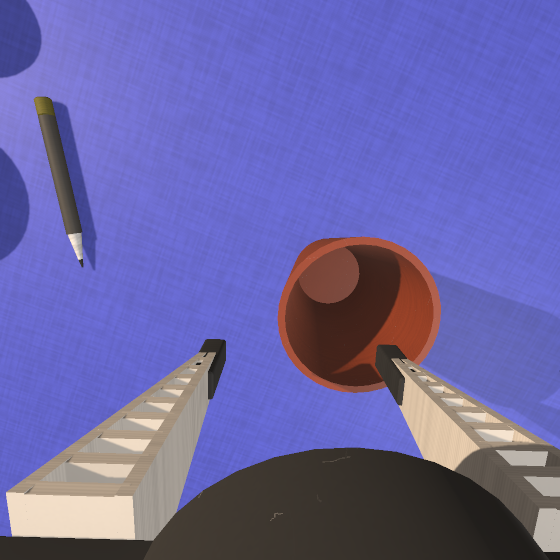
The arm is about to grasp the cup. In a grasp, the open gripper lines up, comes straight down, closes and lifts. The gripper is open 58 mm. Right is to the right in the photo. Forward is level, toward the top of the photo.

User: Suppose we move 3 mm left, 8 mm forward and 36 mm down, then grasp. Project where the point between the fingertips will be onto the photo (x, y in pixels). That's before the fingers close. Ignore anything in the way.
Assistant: [290, 306]

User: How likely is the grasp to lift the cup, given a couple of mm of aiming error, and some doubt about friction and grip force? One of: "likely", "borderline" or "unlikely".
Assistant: likely
